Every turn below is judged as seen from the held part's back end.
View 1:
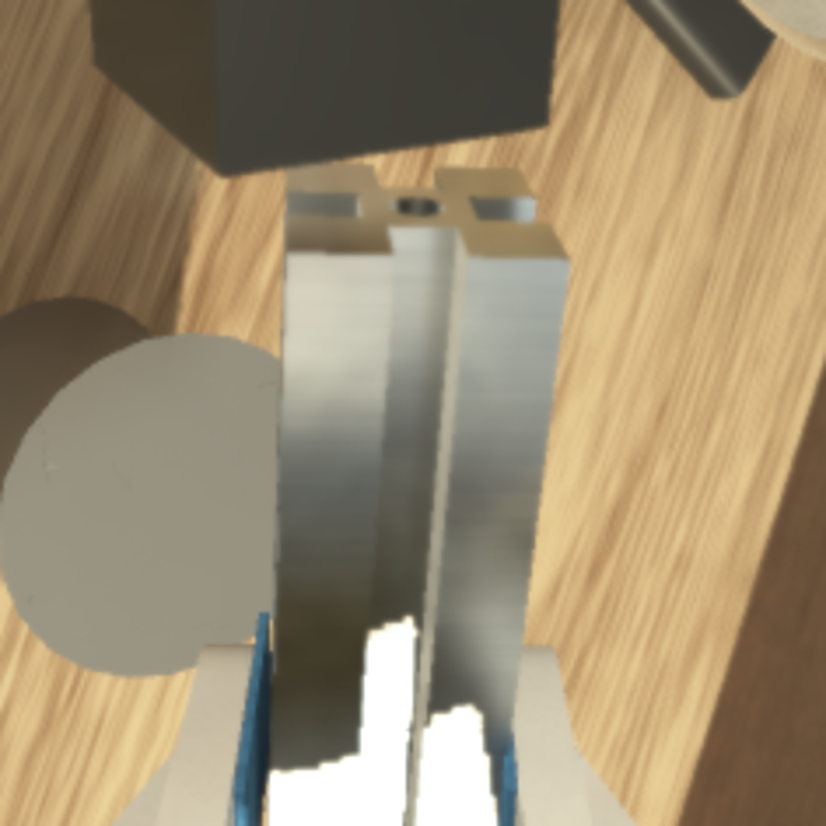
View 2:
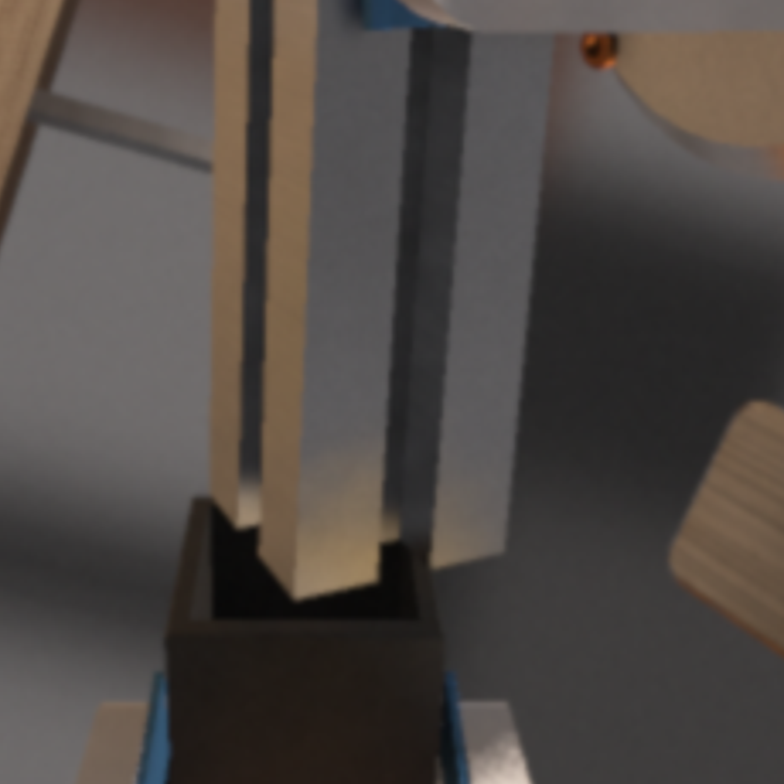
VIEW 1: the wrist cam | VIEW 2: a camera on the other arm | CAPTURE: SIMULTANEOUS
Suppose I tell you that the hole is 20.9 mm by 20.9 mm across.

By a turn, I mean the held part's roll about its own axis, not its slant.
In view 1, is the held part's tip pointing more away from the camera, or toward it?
Toward
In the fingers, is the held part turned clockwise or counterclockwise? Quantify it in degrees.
Clockwise, 5 deg
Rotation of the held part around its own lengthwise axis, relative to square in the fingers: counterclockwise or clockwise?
Clockwise
